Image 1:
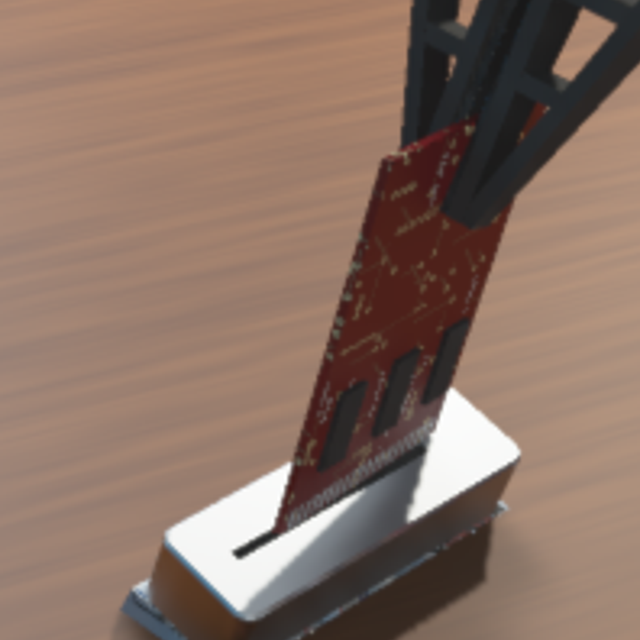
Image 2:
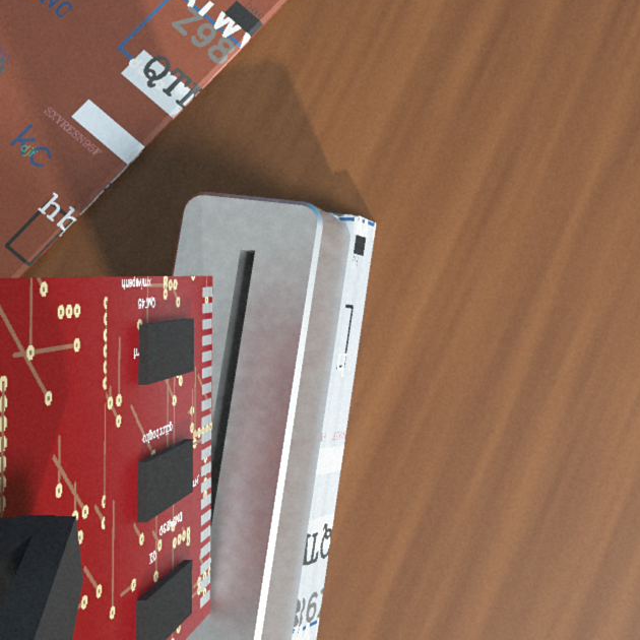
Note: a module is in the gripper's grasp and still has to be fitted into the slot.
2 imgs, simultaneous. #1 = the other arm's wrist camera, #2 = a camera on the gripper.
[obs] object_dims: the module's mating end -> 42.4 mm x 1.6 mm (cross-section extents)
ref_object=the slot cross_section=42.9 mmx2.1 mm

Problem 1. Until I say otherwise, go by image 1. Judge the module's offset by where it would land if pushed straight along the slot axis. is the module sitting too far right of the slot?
yes
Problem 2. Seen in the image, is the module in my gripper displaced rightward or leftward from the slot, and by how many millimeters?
Rightward, 2.2 mm
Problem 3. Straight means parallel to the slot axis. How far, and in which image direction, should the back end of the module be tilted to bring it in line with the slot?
4° to the right
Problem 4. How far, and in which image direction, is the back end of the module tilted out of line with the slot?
4° to the left
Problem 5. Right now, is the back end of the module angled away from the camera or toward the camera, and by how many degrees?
Away from the camera, 9 degrees
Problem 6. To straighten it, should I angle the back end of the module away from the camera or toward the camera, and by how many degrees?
Toward the camera, 9 degrees
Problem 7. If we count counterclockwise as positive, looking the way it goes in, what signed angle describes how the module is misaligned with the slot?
7°
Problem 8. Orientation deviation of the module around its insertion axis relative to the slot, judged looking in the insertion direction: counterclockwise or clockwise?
counterclockwise
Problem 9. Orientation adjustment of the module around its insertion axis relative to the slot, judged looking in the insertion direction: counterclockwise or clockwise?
clockwise
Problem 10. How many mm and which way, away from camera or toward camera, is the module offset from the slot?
3.3 mm away from the camera.
